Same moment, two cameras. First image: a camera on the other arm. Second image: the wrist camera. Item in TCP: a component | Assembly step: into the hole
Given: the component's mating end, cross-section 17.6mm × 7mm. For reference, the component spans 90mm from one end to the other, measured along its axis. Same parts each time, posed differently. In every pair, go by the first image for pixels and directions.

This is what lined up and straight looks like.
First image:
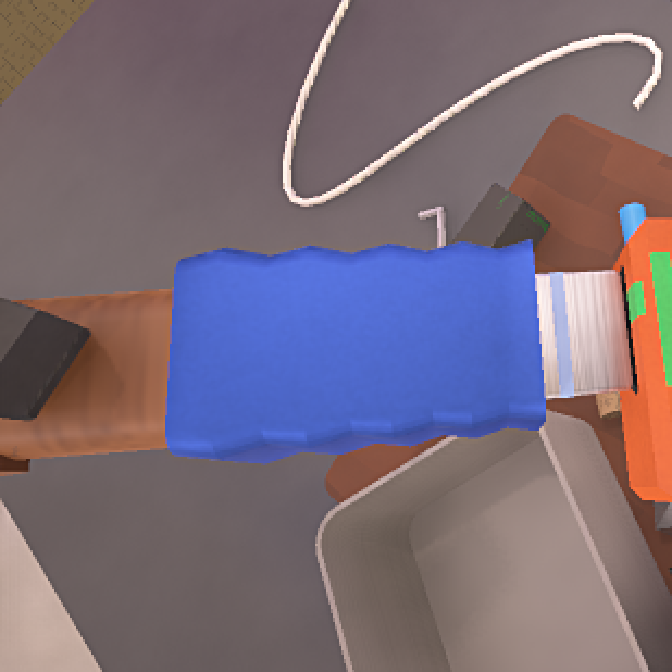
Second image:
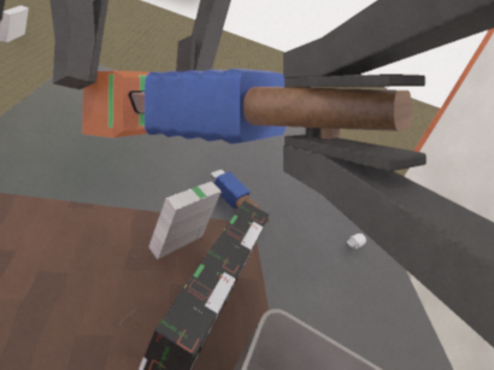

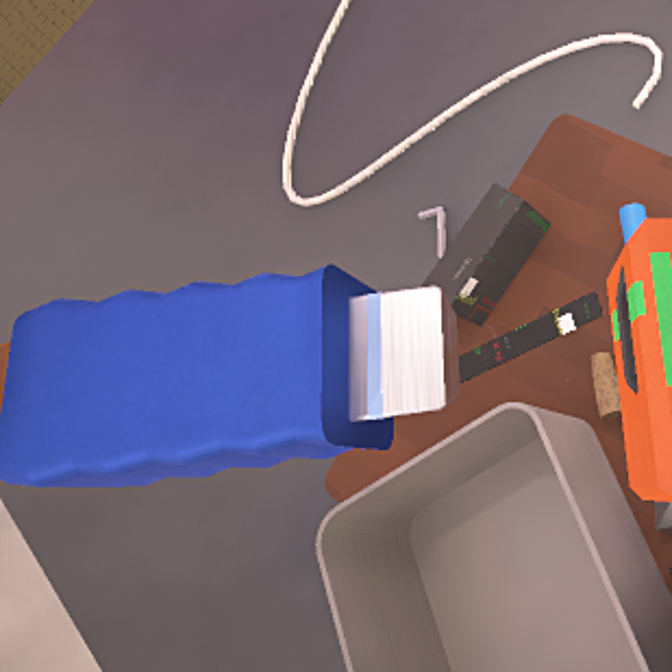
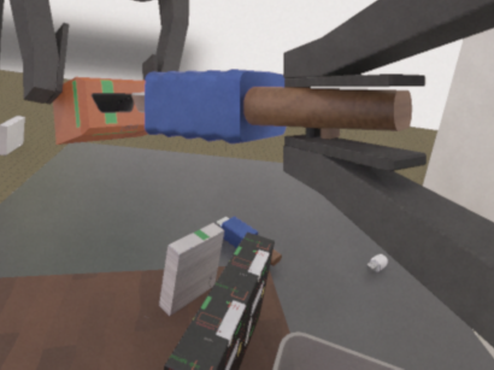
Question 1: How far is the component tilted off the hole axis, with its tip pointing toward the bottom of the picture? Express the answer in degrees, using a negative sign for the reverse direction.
-4
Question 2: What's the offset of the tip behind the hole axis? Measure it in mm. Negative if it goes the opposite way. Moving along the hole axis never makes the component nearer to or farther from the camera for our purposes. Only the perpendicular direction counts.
+6
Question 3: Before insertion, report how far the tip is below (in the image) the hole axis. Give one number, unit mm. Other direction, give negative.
0
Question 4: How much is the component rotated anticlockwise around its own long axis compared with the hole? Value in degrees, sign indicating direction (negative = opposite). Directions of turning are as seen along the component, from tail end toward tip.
+2
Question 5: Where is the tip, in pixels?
(450, 349)
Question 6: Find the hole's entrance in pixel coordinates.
(625, 333)
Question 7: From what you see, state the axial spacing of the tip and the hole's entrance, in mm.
24 mm

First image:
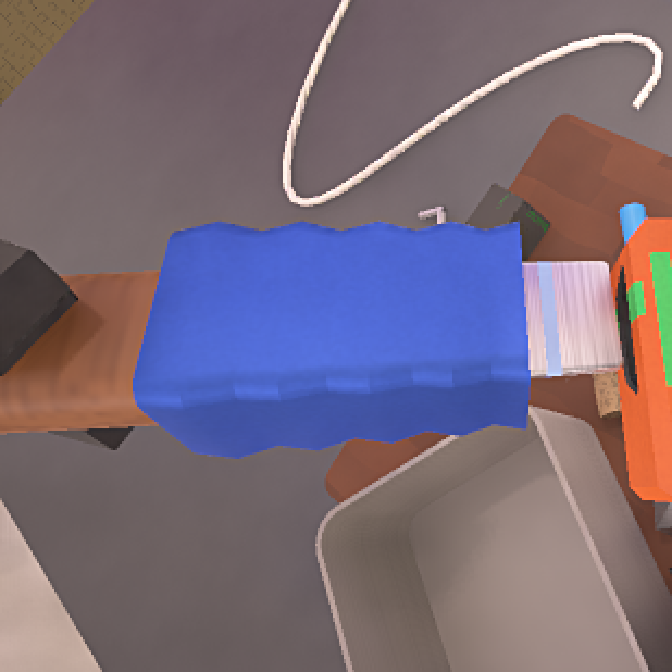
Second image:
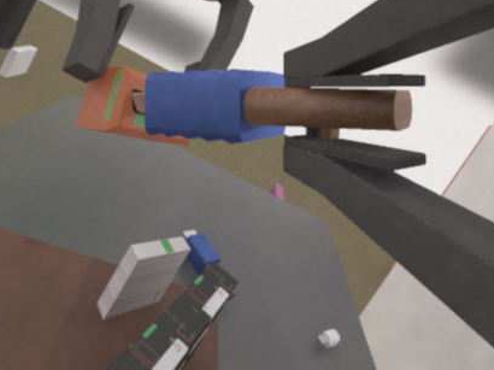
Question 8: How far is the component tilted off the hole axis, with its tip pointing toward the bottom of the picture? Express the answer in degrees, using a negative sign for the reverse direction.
+1
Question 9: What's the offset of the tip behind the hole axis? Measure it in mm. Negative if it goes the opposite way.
-1
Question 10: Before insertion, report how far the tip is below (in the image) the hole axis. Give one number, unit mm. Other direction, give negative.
-2
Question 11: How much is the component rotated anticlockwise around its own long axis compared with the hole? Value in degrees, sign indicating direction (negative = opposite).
+16
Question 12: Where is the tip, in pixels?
(612, 322)
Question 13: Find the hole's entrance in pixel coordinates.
(625, 333)
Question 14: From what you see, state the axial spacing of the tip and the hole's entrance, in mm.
2 mm
